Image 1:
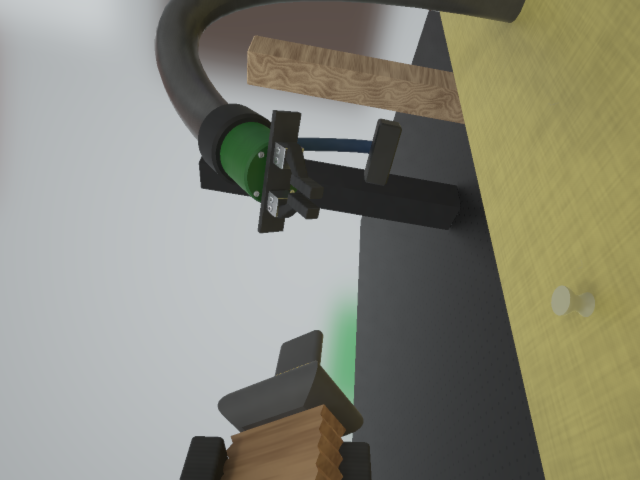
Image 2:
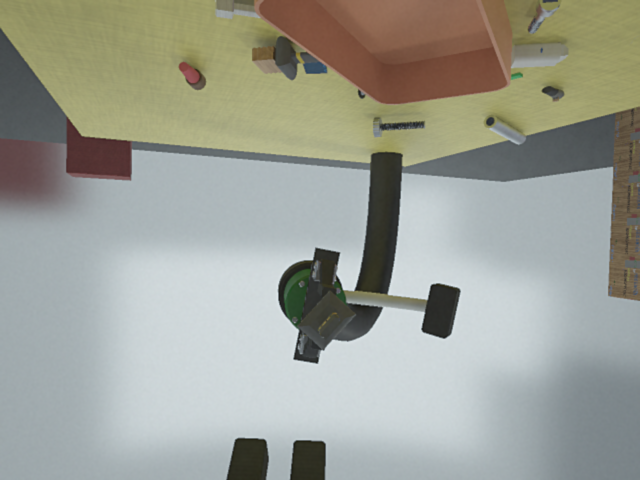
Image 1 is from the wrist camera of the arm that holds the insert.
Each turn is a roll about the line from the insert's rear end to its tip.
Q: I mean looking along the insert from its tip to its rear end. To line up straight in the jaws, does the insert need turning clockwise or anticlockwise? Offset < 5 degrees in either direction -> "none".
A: anticlockwise

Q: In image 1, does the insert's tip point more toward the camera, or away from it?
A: away

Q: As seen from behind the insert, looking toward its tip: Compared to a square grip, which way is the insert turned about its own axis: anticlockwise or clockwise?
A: anticlockwise

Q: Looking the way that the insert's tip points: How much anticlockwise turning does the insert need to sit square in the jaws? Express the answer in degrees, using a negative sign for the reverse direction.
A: -32
